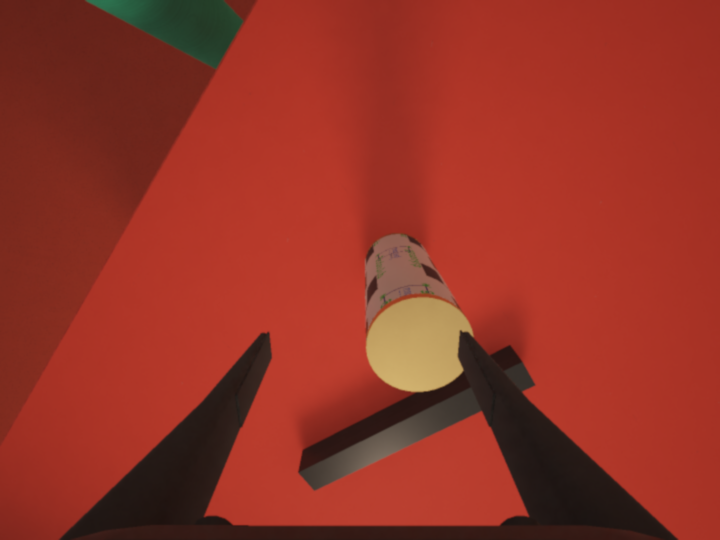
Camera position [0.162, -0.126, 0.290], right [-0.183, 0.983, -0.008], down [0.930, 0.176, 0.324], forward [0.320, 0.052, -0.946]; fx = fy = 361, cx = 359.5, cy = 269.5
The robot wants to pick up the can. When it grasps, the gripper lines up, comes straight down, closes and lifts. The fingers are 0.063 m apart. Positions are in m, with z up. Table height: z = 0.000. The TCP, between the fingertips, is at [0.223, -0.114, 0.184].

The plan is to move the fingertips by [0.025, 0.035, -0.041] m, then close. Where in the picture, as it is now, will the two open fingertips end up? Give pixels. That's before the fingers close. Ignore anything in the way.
[359, 357] and [493, 357]

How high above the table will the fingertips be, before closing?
0.143 m

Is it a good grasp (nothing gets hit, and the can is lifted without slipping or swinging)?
No

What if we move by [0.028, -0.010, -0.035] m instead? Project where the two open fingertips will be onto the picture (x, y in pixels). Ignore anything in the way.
[261, 353] and [401, 353]

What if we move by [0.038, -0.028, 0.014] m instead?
[165, 451] and [355, 451]

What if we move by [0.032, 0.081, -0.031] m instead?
[455, 398] and [594, 397]

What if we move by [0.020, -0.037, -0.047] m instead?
[212, 316] and [346, 315]
